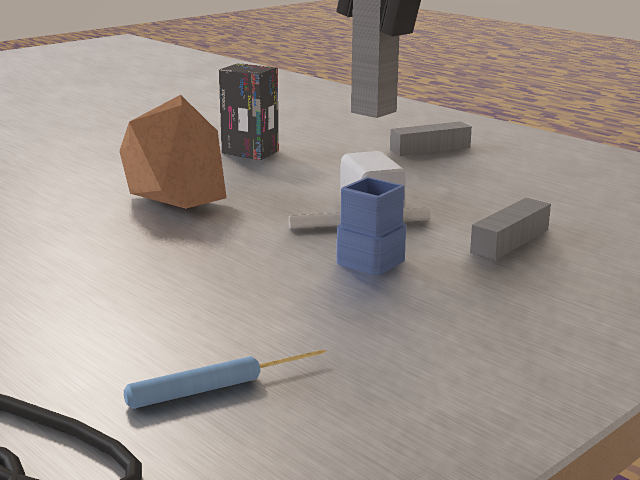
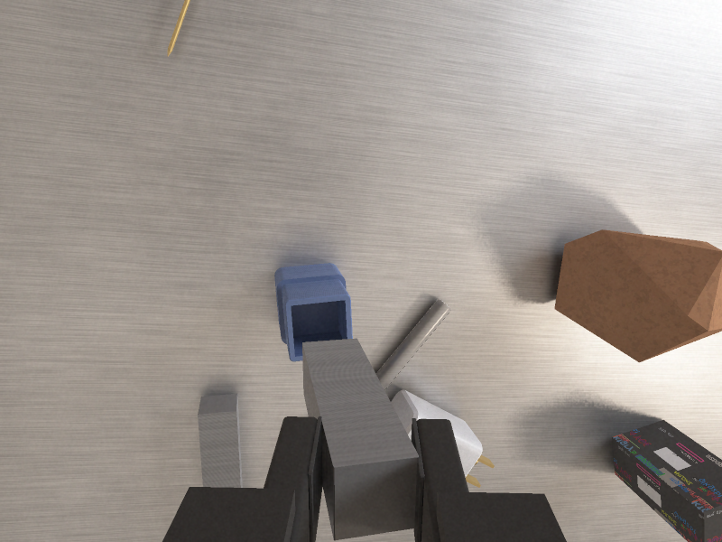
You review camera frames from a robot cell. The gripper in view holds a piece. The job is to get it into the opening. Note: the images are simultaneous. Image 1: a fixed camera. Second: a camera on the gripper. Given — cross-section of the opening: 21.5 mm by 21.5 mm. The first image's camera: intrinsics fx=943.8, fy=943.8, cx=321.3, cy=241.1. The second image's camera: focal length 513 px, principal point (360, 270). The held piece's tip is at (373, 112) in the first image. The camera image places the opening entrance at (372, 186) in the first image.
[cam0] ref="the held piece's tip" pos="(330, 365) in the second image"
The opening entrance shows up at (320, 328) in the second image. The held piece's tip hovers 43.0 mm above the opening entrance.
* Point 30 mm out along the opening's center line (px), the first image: (374, 133)
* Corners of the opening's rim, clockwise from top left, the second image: (290, 305), (345, 300), (347, 350), (295, 356)
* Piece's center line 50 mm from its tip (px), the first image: (376, 16)
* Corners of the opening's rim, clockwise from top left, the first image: (345, 187), (367, 178), (399, 185), (378, 195)
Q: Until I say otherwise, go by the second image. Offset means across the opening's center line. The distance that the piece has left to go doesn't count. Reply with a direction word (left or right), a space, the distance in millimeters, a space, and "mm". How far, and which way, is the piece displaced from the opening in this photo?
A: left 1 mm
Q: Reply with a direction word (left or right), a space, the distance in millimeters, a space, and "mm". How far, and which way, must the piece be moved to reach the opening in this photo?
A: right 1 mm
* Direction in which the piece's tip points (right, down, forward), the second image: [-0.20, -0.25, 0.95]
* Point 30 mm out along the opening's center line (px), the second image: (331, 359)
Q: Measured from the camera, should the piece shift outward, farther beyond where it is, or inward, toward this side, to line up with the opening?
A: Outward
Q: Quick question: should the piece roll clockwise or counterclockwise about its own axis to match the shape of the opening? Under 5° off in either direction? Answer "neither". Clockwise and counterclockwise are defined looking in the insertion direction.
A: neither
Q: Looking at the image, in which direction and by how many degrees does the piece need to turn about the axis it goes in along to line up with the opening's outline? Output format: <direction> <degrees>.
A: counterclockwise 3
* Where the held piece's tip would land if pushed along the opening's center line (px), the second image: (314, 319)
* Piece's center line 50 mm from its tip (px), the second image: (362, 460)
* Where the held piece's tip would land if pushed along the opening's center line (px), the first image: (371, 189)
